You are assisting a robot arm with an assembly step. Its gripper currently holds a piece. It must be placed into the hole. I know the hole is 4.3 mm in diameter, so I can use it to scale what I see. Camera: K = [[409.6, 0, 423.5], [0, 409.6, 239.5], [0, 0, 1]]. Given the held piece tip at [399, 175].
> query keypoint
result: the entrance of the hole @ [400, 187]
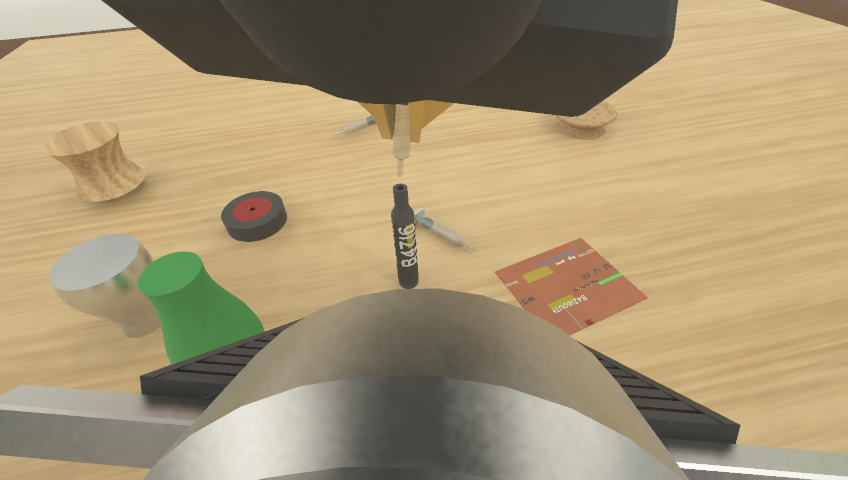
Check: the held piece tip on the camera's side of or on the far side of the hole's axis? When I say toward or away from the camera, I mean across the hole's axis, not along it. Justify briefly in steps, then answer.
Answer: Tip at [399, 175], hole at [400, 187]
Gap along the axis ≈ 6.7 mm
Pushed straight in, it lands at [400, 185]
Its miss has a component of 2.2 px away from the camera
Scale that way ≈ 1.04 px/mm
Offset = 2.2 / 1.04 = 2.1 mm
Final answer: Far side

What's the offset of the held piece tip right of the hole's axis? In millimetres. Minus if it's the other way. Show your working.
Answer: Tip at [399, 175], hole at [400, 187]
Gap along the axis ≈ 6.7 mm
Pushed straight in, it lands at [400, 185]
Its miss has a component of 0.6 px right
Scale that way ≈ 1.77 px/mm
Offset = 0.6 / 1.77 = 0.3 mm
Final answer: 0.3

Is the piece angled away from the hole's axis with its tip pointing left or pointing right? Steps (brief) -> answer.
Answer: Tip at [399, 175]
30 mm back along its center line: [402, 126]
If it were straight, that would be at [395, 126]
The difference has a component of 7.7 px right
At about 1.98 px/mm, that's 7.7 / 1.98 = 3.9 mm
Its tail end leans asin(3.9 / 30) = 7° that way, so its tip points left
Final answer: Left

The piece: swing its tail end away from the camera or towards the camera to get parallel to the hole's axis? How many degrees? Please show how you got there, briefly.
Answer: Tip at [399, 175]
30 mm back along its center line: [402, 126]
If it were straight, that would be at [395, 126]
The difference has a component of 0.7 px towards the camera
At about 0.96 px/mm, that's 0.7 / 0.96 = 0.7 mm
Its tail end leans asin(0.7 / 30) = 1° that way, so its tip points away from the camera
Final answer: 1° away
